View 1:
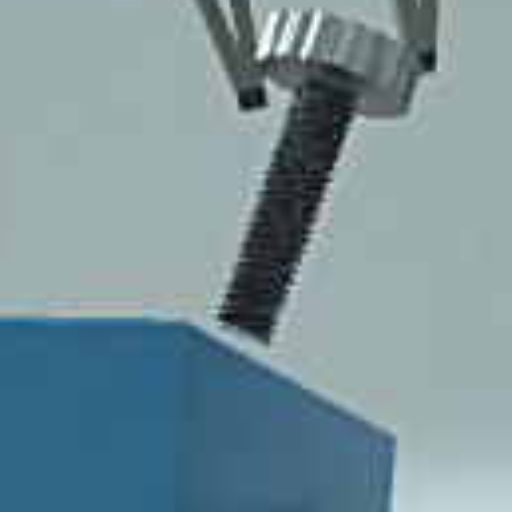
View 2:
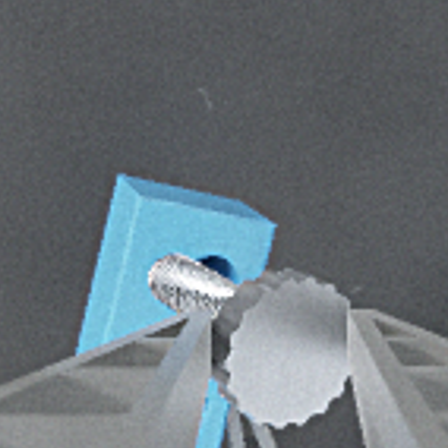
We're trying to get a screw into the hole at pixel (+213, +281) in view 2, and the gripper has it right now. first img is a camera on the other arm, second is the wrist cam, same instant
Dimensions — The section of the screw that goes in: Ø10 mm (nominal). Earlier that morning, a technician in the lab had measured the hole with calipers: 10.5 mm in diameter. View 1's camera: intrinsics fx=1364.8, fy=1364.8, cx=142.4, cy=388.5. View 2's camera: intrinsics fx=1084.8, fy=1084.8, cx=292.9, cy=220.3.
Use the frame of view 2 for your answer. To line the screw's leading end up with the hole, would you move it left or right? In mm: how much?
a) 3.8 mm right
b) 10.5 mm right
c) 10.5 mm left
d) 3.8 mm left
b

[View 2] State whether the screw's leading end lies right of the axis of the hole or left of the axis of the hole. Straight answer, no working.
Left

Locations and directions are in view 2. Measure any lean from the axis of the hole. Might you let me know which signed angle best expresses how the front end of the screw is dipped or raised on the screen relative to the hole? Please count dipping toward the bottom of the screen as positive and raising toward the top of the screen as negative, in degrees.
-4°

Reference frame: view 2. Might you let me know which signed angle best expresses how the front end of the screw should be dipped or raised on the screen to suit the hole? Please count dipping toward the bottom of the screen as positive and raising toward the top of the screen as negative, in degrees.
+4°

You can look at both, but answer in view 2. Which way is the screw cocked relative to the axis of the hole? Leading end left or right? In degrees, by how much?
15° left

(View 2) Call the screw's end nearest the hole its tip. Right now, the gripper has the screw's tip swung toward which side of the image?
Left

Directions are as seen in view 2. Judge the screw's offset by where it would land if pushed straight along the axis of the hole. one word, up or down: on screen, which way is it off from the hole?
up

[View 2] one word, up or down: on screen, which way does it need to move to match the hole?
down
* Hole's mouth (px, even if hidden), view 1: [304, 417]
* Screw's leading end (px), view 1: [240, 336]
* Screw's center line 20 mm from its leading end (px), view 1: [286, 208]
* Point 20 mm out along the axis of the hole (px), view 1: [316, 279]
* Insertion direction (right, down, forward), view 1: [-0.10, 0.99, -0.13]
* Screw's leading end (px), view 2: [171, 277]
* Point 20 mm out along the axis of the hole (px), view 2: [235, 305]
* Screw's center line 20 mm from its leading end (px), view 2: [219, 307]
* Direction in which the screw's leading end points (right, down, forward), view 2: [-0.51, -0.21, 0.83]
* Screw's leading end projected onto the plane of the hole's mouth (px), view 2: [161, 265]
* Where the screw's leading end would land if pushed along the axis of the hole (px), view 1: [233, 414]
